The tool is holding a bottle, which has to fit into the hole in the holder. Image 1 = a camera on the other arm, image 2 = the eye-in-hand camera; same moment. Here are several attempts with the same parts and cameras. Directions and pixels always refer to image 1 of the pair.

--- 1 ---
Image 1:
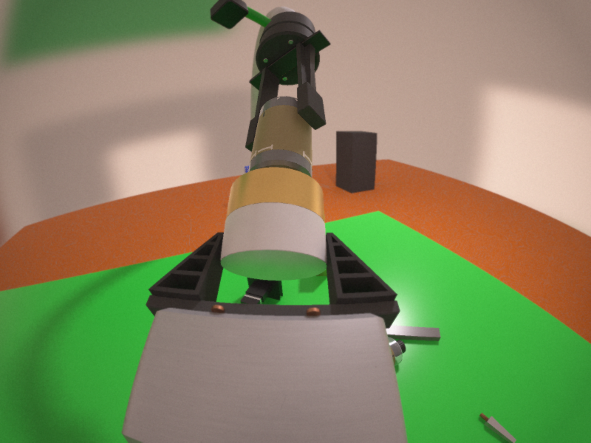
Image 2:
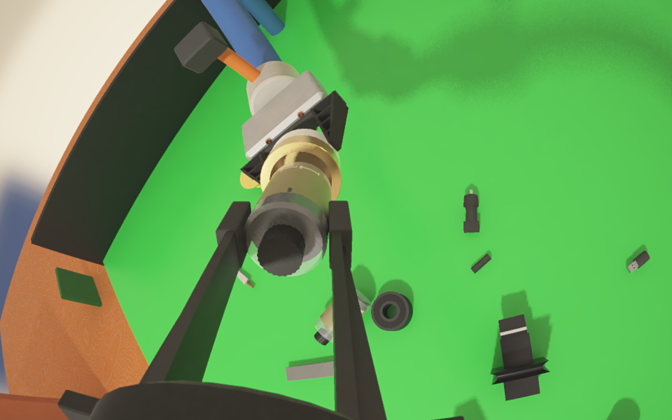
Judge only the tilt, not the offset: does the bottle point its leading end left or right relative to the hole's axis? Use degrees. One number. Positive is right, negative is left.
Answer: -2
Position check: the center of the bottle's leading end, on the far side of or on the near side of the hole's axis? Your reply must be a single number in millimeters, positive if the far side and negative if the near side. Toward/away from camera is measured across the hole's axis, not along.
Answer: +2.0
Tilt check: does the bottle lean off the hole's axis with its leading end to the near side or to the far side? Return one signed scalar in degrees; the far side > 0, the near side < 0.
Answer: +2
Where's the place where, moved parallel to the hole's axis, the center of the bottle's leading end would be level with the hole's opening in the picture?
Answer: [278, 198]

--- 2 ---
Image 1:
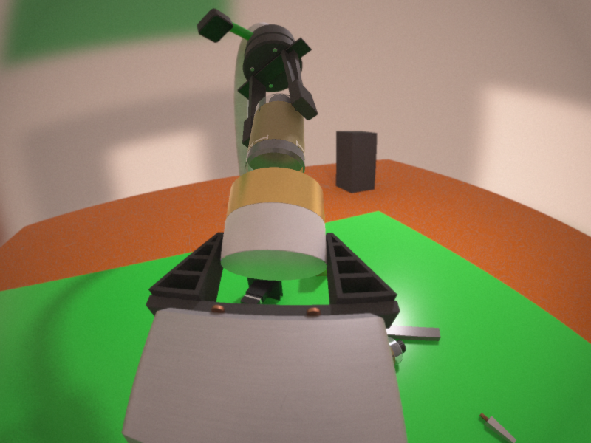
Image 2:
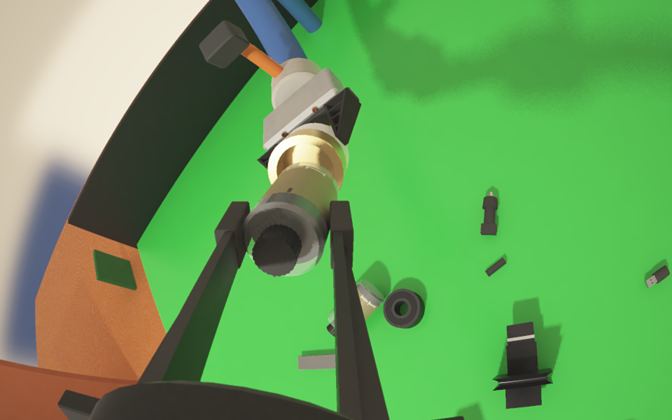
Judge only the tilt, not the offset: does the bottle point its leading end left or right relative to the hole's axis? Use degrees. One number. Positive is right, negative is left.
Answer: 0
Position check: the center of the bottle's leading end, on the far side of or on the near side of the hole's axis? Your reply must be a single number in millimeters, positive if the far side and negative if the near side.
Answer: +7.0
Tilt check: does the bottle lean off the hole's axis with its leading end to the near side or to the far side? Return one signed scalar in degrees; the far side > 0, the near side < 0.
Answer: 0
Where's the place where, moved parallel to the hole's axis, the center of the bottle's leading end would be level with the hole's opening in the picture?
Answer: [272, 202]

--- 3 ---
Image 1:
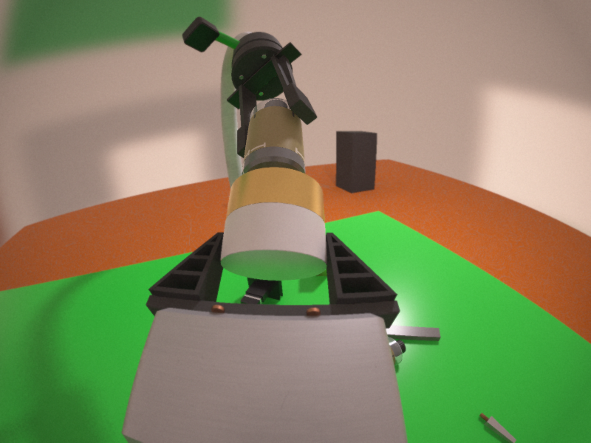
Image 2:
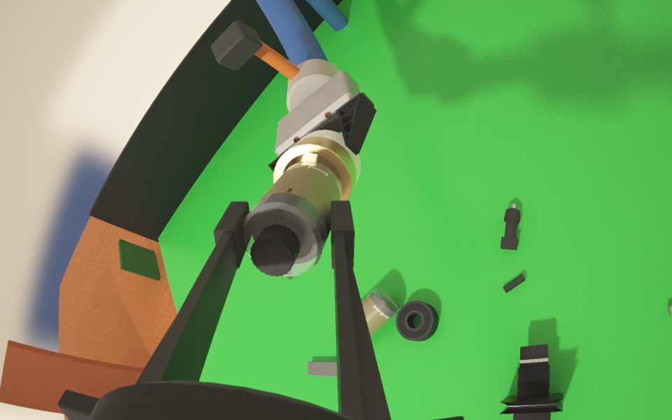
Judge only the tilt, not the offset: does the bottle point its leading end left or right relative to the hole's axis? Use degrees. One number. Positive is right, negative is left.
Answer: +2
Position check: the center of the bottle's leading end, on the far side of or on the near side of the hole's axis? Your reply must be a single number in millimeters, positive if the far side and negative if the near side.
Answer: +2.0
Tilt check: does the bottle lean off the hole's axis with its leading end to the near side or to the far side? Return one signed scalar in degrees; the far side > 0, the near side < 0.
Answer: -2
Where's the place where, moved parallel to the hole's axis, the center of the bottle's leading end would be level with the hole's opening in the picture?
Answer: [272, 198]

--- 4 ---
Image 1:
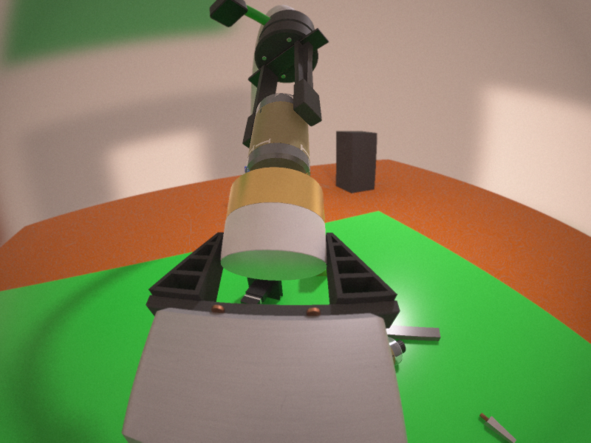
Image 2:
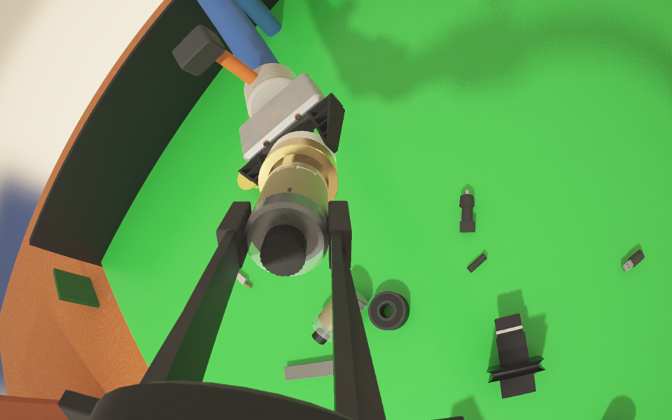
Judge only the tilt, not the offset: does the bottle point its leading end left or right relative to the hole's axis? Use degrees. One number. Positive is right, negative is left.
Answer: 0
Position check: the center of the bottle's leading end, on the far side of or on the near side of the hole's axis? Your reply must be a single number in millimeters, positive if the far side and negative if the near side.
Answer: 0.0
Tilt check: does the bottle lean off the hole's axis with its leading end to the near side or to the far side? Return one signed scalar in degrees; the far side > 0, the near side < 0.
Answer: 0
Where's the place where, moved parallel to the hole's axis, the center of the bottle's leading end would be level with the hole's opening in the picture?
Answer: [276, 196]
